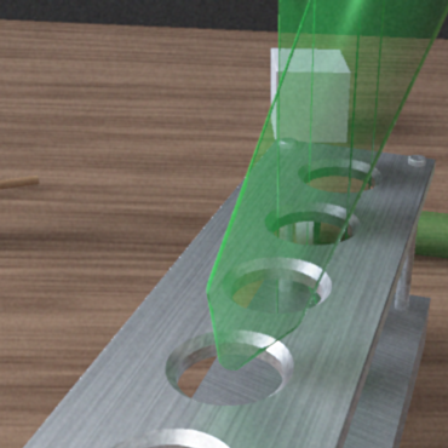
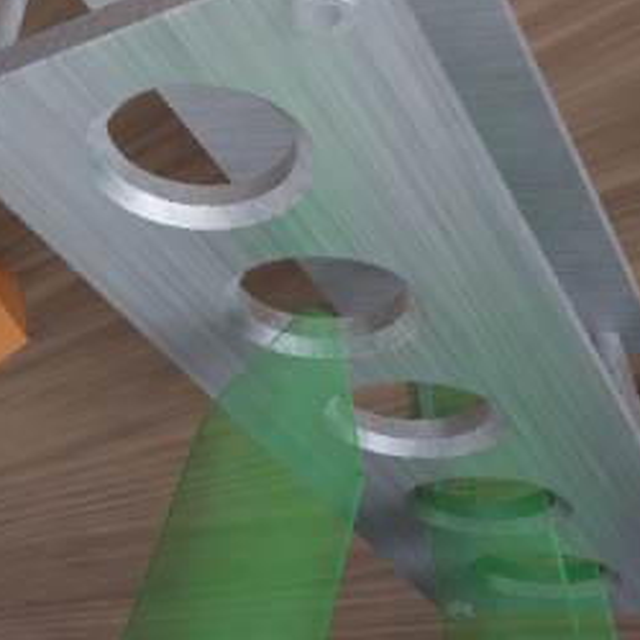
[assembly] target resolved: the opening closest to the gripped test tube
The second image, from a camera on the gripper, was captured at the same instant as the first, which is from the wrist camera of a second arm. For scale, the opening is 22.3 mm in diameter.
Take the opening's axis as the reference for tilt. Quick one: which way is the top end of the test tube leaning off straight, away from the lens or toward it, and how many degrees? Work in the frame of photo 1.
Toward the lens, 10°

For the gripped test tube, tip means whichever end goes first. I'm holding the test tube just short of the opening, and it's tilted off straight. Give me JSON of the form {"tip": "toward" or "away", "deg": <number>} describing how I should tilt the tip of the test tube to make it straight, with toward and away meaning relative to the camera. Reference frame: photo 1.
{"tip": "toward", "deg": 10}

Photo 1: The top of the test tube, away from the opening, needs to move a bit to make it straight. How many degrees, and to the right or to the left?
17° to the left

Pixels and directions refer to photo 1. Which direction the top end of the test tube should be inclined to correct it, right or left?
It should be inclined to the left.

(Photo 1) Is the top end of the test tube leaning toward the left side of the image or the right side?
Right side
